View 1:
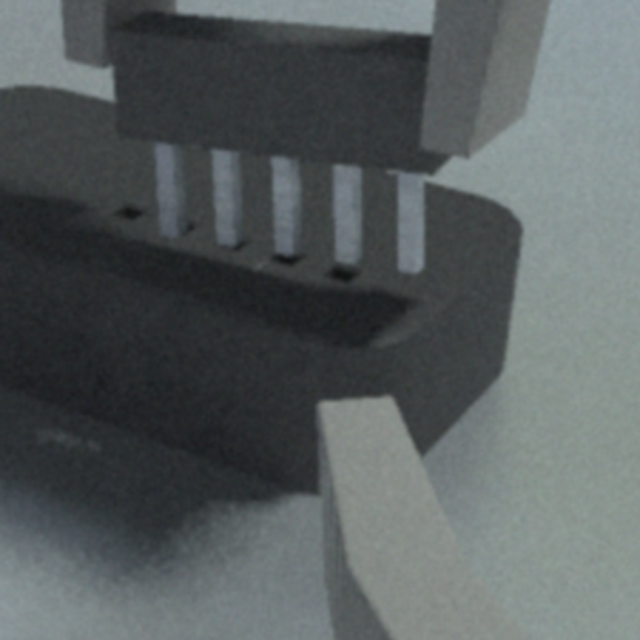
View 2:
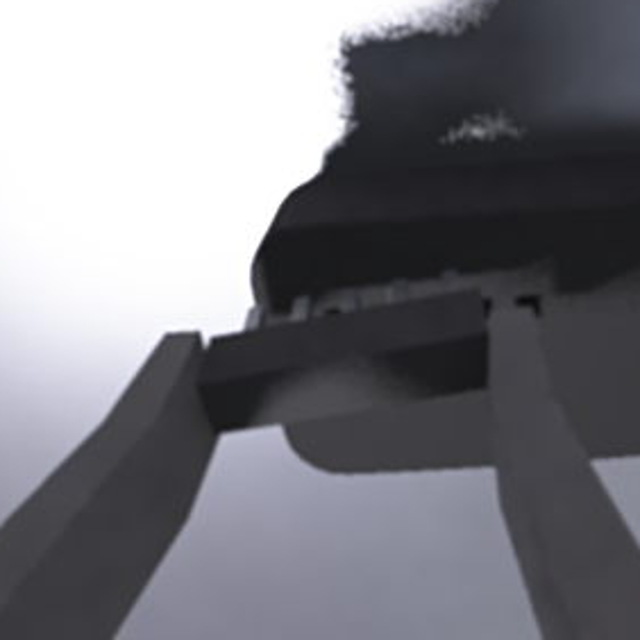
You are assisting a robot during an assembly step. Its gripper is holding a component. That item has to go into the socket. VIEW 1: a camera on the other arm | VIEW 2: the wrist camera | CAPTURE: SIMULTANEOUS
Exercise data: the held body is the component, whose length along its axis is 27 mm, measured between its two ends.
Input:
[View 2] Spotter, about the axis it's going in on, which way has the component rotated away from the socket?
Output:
Counterclockwise

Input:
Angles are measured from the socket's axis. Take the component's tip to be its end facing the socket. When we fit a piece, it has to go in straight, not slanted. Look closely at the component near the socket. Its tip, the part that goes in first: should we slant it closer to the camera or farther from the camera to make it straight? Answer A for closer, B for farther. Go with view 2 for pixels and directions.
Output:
A

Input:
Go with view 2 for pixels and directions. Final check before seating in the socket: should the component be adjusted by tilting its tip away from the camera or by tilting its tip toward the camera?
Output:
It should be adjusted by tilting its tip 2° toward the camera.

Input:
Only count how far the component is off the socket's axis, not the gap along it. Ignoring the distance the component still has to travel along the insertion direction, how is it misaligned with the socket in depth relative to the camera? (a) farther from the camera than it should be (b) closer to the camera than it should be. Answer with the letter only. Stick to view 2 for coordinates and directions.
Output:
b

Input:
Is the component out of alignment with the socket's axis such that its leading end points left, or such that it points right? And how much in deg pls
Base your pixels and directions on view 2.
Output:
5° left

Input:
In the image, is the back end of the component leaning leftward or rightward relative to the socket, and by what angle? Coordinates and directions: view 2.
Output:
Rightward, 5°

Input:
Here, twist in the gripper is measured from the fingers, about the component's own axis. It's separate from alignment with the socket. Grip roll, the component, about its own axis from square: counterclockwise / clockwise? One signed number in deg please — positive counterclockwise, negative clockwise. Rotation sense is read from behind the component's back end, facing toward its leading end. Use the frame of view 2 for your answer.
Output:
+4

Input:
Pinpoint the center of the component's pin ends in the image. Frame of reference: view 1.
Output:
[288, 250]

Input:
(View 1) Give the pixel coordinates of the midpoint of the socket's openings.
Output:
[230, 240]

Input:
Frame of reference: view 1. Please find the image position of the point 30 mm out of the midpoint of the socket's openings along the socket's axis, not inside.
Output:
[242, 18]

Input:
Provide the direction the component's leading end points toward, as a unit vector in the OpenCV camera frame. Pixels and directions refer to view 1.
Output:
[0.06, 0.90, 0.43]

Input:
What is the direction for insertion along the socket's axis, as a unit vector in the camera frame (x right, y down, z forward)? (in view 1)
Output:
[-0.03, 0.88, 0.48]

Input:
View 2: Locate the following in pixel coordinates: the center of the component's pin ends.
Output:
[352, 295]

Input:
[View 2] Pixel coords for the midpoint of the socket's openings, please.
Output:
[432, 313]

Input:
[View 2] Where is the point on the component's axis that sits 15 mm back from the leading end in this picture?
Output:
[348, 341]

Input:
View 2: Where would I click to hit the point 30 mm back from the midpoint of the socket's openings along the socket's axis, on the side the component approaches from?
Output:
[419, 417]

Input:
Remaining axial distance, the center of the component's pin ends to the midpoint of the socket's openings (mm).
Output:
5 mm

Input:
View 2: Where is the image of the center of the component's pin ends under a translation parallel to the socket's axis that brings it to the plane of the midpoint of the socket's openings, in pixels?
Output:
[356, 281]

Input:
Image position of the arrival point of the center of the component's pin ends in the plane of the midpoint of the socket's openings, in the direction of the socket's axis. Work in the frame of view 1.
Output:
[286, 283]
